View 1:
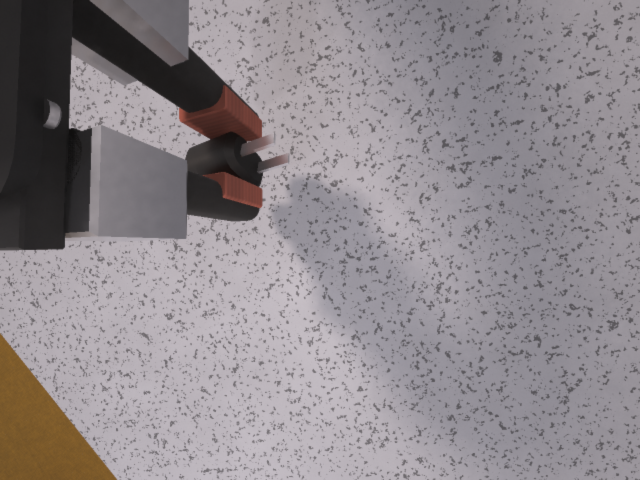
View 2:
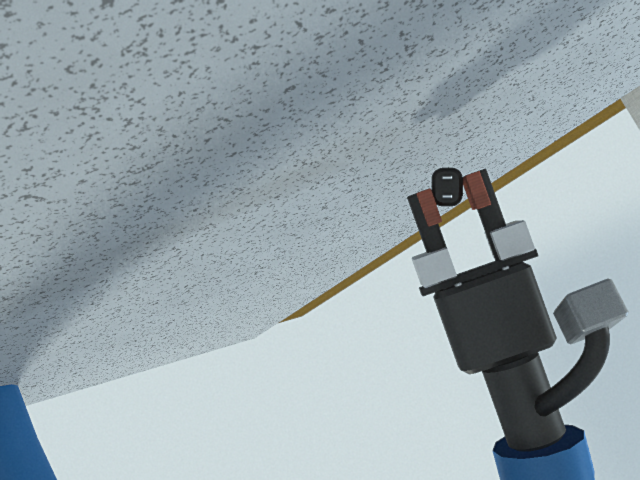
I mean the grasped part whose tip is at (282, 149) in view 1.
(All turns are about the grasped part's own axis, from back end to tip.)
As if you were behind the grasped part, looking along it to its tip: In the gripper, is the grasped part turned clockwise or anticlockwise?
Anticlockwise
